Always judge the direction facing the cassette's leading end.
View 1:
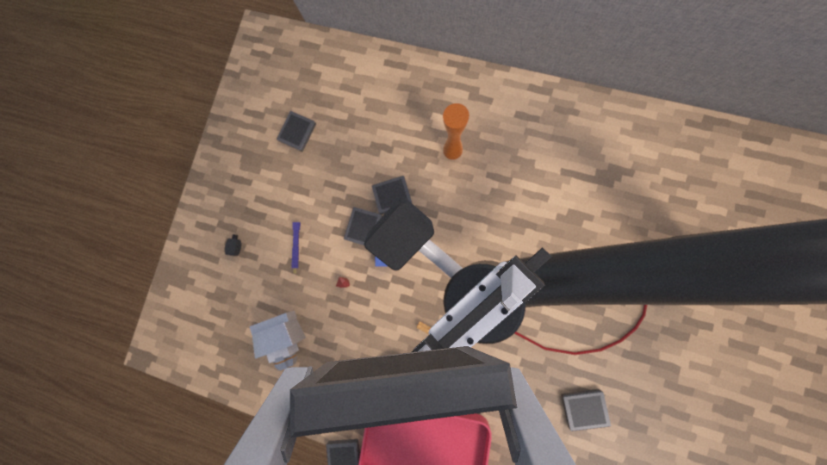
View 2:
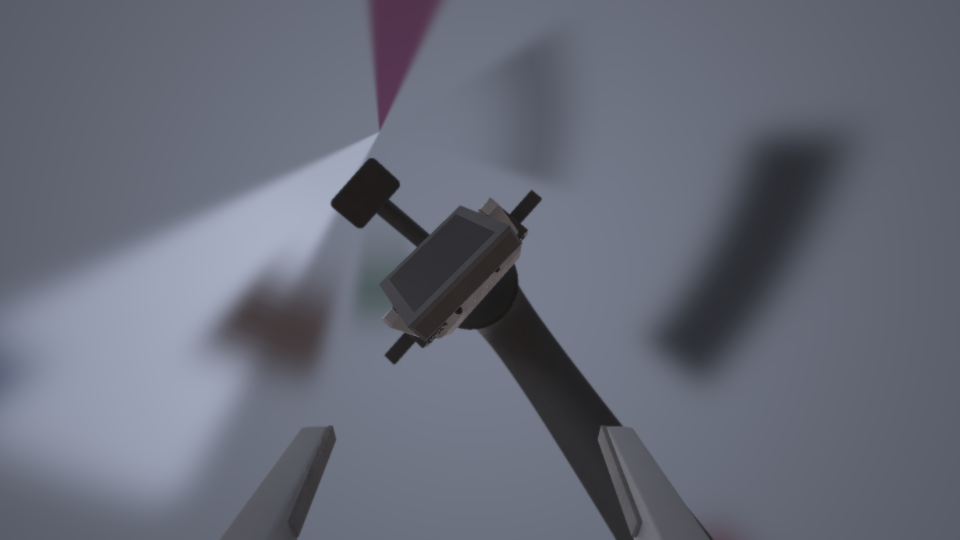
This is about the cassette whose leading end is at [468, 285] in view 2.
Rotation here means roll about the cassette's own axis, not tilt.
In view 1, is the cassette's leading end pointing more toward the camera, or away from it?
Away

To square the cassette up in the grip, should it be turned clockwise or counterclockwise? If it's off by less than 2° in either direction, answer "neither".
Counterclockwise

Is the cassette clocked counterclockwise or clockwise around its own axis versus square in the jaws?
Clockwise
